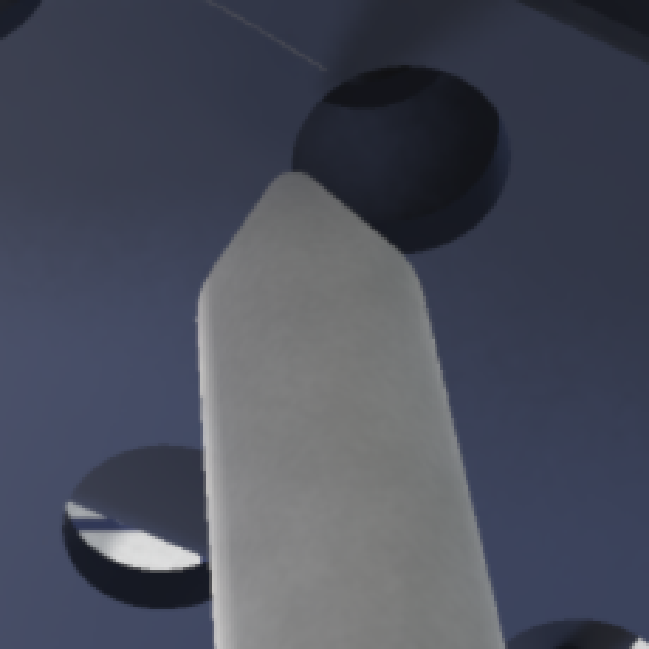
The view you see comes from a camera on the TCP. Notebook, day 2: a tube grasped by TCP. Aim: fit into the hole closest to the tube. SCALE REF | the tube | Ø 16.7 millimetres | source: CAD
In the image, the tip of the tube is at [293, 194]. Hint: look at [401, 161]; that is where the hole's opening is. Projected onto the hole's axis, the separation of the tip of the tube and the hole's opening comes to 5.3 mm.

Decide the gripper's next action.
Move the tube 0.009 m right and 0.002 m farther from the camera. Then push it straight in.

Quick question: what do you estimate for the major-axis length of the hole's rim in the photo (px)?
219 px

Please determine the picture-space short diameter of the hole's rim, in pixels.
187 px

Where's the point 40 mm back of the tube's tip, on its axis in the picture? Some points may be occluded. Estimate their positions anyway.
[349, 584]

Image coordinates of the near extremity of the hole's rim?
[382, 67]

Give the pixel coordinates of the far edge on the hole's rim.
[418, 252]

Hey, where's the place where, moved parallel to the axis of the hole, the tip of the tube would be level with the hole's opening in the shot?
[287, 156]
